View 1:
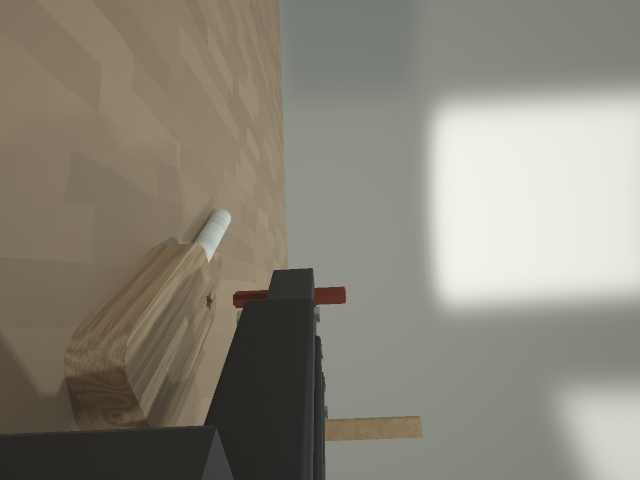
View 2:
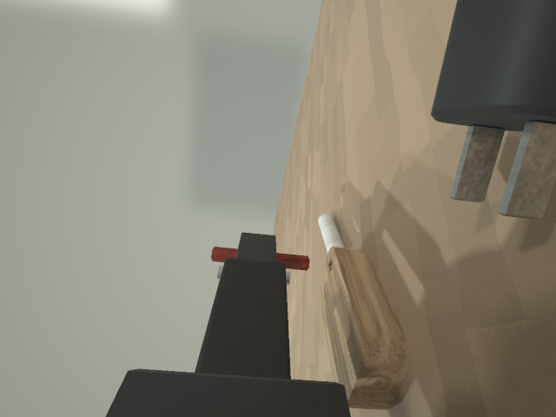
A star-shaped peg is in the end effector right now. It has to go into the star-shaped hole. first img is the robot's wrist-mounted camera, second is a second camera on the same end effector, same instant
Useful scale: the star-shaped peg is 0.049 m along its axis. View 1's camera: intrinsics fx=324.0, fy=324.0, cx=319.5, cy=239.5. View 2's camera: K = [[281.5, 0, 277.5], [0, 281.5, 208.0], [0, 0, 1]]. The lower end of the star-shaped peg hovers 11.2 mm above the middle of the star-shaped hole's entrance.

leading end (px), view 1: (234, 299)
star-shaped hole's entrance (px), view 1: (209, 301)
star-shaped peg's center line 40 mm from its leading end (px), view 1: (325, 295)
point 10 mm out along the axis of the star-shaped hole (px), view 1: (231, 300)
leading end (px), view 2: (308, 263)
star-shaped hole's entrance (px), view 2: (330, 265)
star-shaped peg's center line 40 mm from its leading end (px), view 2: (229, 255)
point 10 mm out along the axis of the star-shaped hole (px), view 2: (311, 263)
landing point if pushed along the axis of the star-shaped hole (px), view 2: (330, 265)
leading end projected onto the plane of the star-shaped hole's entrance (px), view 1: (209, 301)
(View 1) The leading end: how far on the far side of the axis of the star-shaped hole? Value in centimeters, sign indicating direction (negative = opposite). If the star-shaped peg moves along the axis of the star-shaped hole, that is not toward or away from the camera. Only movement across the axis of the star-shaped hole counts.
0.00
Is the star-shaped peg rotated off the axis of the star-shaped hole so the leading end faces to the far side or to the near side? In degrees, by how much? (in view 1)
0 degrees
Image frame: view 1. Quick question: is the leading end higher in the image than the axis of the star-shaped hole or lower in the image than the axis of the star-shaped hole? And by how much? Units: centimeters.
0.00 cm
